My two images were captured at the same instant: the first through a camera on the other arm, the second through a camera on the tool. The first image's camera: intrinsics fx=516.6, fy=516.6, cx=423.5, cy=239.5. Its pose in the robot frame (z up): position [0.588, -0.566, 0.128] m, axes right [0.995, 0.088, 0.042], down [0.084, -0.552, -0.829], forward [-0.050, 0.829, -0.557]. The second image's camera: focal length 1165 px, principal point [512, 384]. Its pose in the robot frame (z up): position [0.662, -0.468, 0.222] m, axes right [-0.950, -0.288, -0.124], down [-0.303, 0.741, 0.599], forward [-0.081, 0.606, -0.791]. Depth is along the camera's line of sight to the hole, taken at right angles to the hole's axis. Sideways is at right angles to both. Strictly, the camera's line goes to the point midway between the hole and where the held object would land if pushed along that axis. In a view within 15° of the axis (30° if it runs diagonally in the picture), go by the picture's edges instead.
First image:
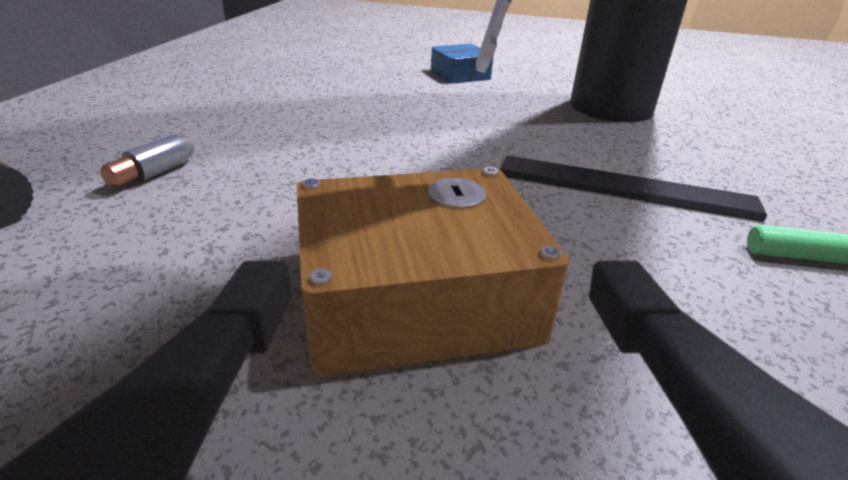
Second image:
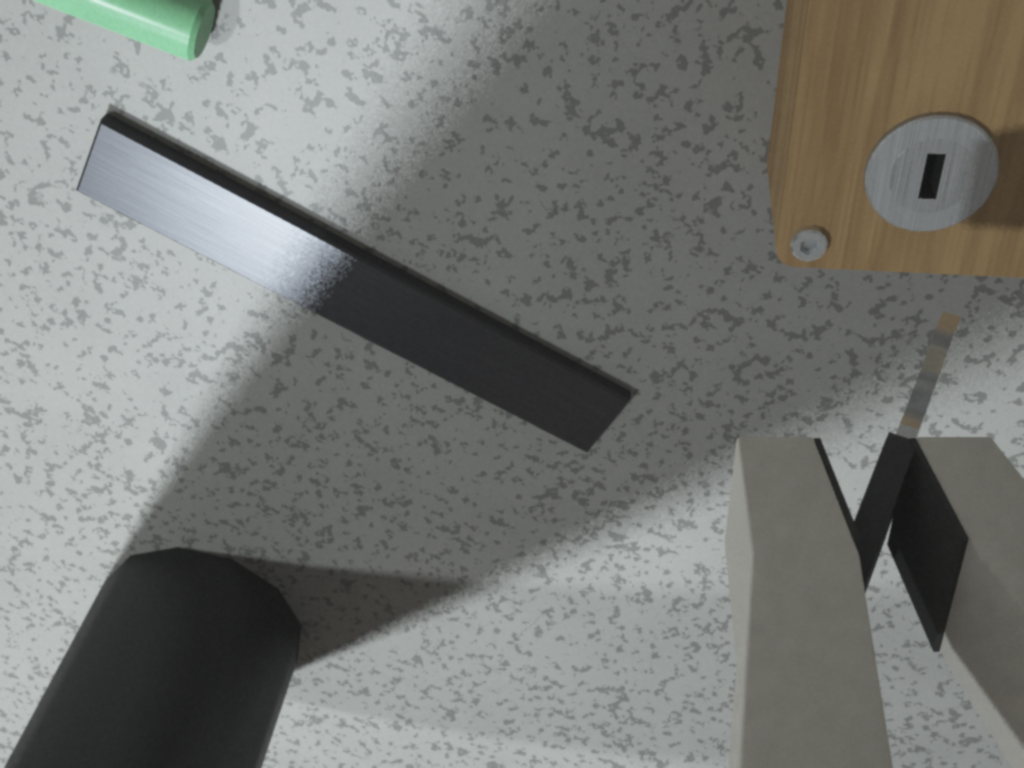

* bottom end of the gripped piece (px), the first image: [480, 71]
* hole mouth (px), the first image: [457, 190]
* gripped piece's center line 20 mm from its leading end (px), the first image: [501, 9]
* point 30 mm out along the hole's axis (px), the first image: [463, 113]
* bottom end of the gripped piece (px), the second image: [950, 319]
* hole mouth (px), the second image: [931, 176]
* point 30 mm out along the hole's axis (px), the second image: [964, 268]
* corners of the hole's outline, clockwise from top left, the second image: [927, 153], [946, 153], [935, 199], [917, 198]
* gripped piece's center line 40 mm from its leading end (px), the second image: [863, 550]
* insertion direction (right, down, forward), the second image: [0.12, -0.60, 0.79]
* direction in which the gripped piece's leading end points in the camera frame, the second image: [0.45, -0.74, 0.50]
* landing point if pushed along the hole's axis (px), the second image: [905, 175]
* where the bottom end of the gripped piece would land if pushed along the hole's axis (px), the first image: [468, 190]

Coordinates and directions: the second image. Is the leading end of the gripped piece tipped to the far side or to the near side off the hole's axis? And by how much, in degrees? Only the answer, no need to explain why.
near side, 6 degrees

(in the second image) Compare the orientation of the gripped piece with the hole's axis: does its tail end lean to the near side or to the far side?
far side

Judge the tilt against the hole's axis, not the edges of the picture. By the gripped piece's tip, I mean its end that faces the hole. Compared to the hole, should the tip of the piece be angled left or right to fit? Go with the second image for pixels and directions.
Left.

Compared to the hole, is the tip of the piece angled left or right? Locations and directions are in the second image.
Right.

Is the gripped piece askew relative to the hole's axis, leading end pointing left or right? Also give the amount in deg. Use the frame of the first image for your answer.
left, 14 degrees

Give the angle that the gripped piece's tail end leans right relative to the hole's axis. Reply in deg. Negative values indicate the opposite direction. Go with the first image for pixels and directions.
14
